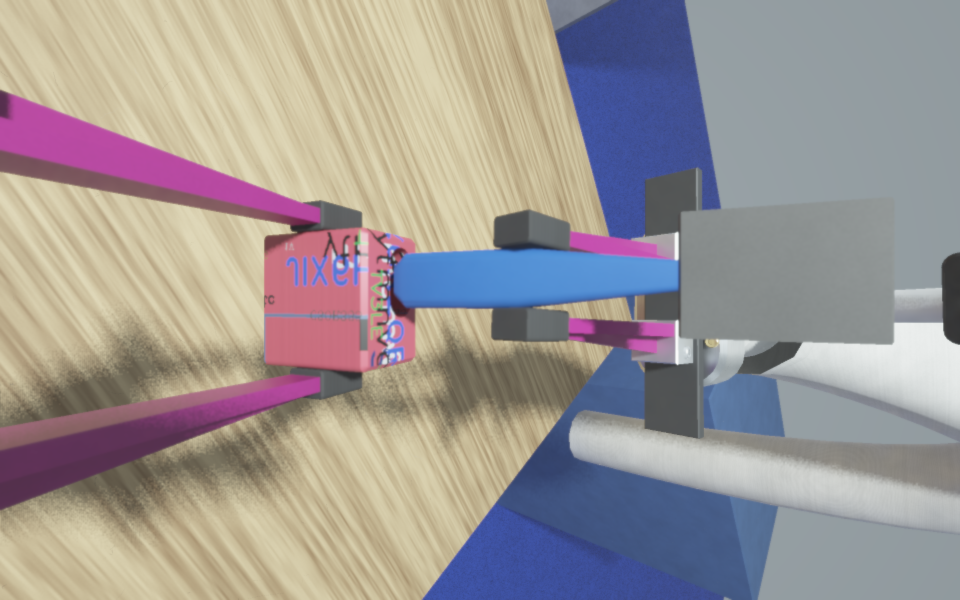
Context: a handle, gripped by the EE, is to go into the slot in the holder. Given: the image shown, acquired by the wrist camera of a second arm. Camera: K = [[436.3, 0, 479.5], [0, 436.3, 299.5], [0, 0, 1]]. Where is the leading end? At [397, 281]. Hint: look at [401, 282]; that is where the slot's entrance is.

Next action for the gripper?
Move the handle 4.3 mm to the far side. Then push it straight in.
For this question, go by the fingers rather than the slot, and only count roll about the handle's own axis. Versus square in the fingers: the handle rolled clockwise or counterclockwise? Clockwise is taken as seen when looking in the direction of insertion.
Counterclockwise
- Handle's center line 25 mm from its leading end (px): [471, 279]
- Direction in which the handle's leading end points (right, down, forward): [-0.92, 0.00, 0.39]
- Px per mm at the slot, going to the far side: 1.7
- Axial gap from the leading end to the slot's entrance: 1.5 mm
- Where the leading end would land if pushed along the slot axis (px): [393, 281]
